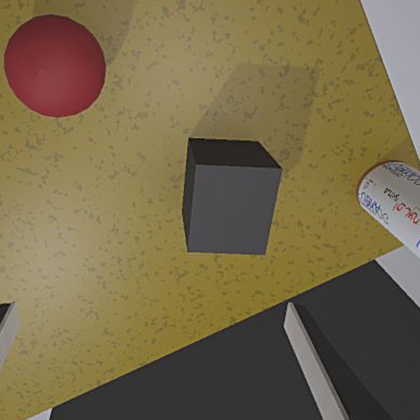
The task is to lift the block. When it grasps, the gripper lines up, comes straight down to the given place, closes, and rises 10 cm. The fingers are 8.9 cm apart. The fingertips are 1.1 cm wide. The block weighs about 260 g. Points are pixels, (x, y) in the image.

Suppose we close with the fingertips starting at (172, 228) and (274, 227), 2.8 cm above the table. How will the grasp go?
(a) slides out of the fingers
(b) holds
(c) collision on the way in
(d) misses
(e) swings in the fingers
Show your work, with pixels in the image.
Way in: clear.
The fingers overlap it by 3.7 cm from their tips.
Width at the pads: 6.0 cm
Once gripped, the pads press on it head-on.
Weight: about 260 g
Center of mass: (224, 193), 3.6 cm horizontally from the middle of where it's gripped
The pads can hold that.
Answer: b
